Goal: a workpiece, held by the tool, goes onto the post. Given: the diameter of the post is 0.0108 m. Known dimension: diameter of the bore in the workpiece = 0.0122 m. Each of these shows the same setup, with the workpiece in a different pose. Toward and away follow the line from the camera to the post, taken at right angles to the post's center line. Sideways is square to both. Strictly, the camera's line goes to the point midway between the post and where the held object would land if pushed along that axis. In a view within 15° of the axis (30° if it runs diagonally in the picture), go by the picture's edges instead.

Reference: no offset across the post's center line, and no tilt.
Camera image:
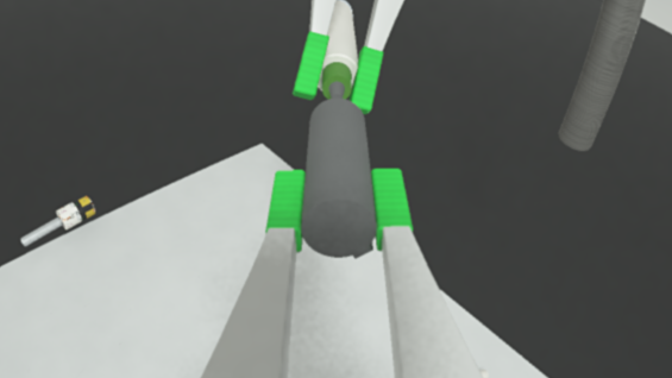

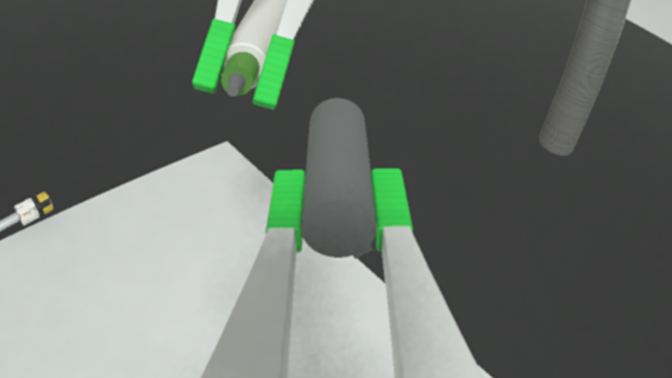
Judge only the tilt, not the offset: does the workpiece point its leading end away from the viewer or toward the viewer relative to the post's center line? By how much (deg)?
0.0°

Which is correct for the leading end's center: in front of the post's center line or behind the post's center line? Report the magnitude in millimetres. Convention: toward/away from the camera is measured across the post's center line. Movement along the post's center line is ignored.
behind, 3 mm

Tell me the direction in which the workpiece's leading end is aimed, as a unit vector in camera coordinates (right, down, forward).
[-0.01, -0.60, 0.80]

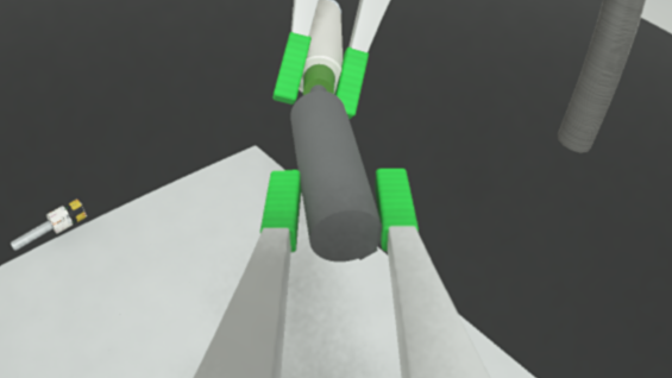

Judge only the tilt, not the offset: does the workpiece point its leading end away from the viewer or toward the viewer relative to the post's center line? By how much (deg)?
toward, 5.5°

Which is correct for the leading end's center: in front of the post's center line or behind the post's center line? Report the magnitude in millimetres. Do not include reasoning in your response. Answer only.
0 mm

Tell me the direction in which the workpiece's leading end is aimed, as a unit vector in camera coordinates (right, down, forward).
[-0.15, -0.67, 0.73]

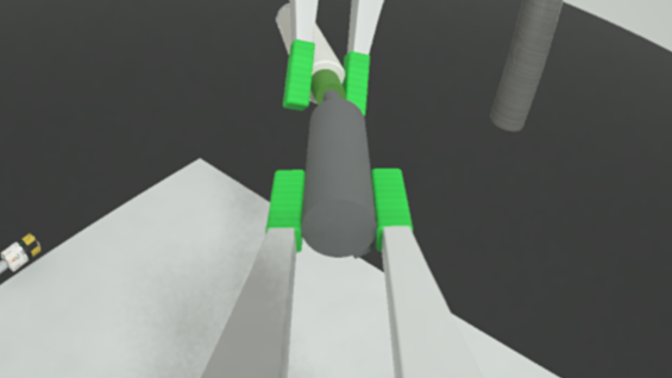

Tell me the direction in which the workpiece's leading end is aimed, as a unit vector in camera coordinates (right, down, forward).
[-0.01, -0.60, 0.80]

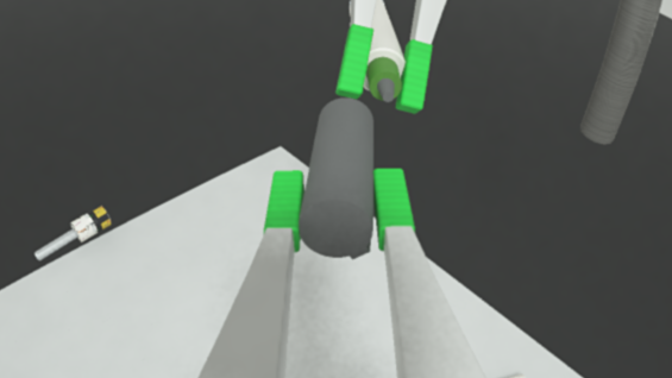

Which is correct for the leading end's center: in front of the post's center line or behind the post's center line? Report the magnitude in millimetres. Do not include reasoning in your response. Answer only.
behind, 5 mm

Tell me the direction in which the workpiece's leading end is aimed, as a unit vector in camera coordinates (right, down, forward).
[0.06, -0.60, 0.80]

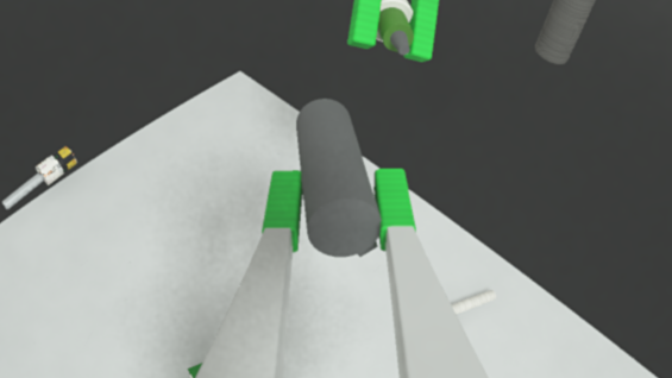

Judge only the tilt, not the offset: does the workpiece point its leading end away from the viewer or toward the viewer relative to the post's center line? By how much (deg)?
away, 10.1°

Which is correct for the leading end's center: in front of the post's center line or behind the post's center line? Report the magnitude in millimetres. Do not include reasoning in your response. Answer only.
behind, 8 mm

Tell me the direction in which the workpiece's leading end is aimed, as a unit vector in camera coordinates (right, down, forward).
[-0.11, -0.59, 0.80]
